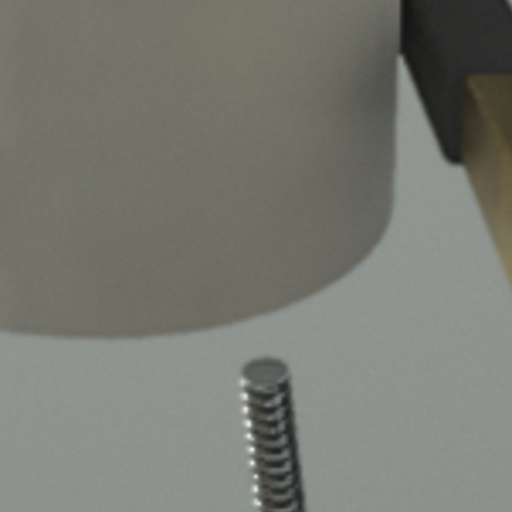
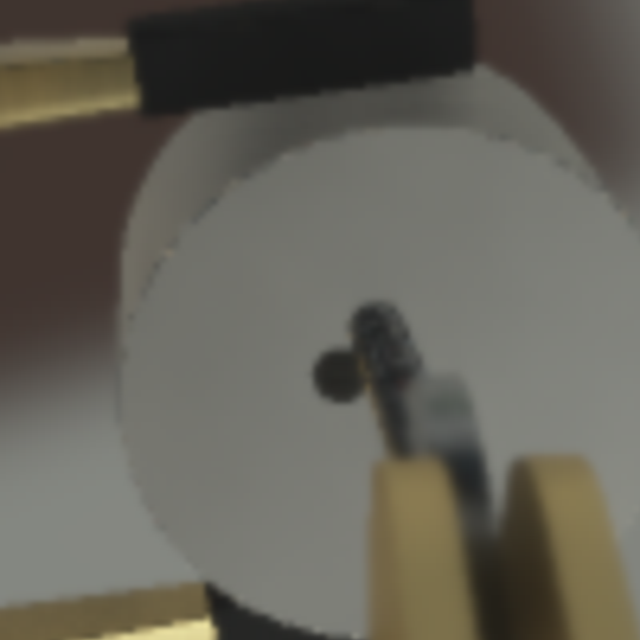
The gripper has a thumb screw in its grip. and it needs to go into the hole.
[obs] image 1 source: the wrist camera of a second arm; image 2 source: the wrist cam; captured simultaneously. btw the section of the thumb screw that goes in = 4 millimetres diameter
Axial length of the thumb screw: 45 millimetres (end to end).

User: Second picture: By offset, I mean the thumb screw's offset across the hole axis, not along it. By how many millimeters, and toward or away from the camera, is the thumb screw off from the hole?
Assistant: 10 mm toward the camera.

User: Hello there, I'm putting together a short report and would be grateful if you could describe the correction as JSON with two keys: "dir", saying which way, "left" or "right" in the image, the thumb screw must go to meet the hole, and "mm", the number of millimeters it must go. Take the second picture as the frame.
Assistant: {"dir": "left", "mm": 3}

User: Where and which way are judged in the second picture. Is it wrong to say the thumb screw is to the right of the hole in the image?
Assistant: No

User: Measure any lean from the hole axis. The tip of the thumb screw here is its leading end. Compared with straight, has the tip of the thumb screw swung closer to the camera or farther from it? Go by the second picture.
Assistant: farther
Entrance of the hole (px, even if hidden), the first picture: (132, 202)
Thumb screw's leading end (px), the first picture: (264, 370)
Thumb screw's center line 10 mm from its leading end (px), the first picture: (279, 490)
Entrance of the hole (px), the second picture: (342, 375)
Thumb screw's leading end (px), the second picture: (376, 326)
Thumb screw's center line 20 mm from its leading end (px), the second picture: (411, 420)
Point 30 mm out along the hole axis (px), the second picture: (392, 573)
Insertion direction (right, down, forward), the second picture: [-0.03, -0.36, 0.93]
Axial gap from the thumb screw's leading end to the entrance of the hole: 14 mm
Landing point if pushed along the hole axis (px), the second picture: (352, 252)
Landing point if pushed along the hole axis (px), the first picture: (267, 191)
